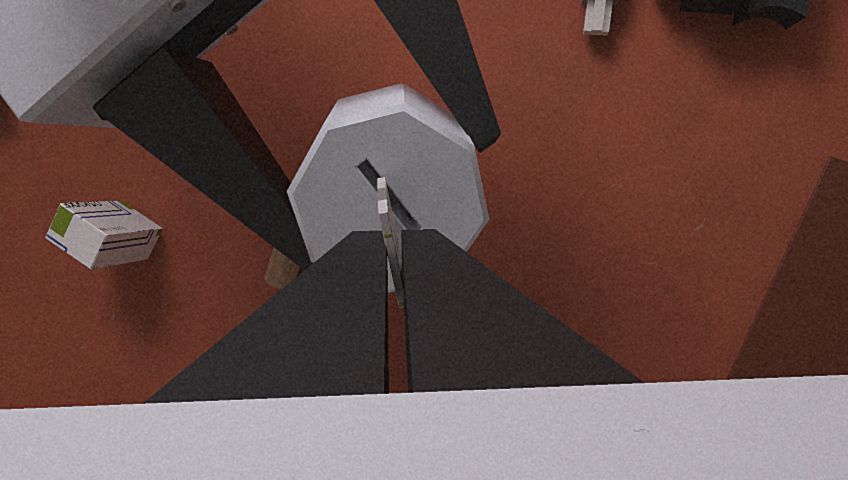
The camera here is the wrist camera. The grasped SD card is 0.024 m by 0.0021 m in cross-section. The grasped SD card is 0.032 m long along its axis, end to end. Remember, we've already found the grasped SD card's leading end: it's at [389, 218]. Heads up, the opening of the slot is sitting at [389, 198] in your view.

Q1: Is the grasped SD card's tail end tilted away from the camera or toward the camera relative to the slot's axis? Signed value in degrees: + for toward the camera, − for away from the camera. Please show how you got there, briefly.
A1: If it were straight, the grasped SD card would be seen about 20° from end-on
It's seen about 18° from end-on
Its tail end leans 20 - 18 = 2° toward the camera, so its leading end points away from the camera
Answer: 2
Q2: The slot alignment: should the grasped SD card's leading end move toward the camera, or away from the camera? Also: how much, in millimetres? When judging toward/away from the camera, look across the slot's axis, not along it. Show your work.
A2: Leading end at [389, 218], slot at [389, 198]
Gap along the axis ≈ 1.8 mm
Pushed straight in, it lands at [389, 216]
Its miss has a component of 17.4 px away from the camera
Scale that way ≈ 3.36 px/mm
Offset = 17.4 / 3.36 = 5.2 mm
Answer: Toward, 5.2 mm
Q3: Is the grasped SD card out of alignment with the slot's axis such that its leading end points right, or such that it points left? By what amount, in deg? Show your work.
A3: Leading end at [389, 218]
30 mm back along its center line: [393, 258]
If it were straight, that would be at [388, 262]
The difference has a component of 4.7 px right
At about 4.3 px/mm, that's 4.7 / 4.3 = 1.1 mm
Its tail end leans asin(1.1 / 30) = 2° that way, so its leading end points left
Answer: Left, 2°
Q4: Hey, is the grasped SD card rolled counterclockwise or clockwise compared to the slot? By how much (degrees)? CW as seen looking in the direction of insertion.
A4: Clockwise, 26°
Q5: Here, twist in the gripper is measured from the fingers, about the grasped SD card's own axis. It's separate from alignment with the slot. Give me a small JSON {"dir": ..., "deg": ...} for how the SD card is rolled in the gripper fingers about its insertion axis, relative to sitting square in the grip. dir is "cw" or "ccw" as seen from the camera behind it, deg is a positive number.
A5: {"dir": "ccw", "deg": 10}
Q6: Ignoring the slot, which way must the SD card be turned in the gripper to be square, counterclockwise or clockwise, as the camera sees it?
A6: It must be turned clockwise in the gripper.
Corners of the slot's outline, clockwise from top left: [356, 166], [366, 159], [421, 229], [411, 236]
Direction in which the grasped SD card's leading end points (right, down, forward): [-0.08, -0.35, 0.93]
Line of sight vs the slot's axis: 18°
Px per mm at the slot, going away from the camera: 3.4
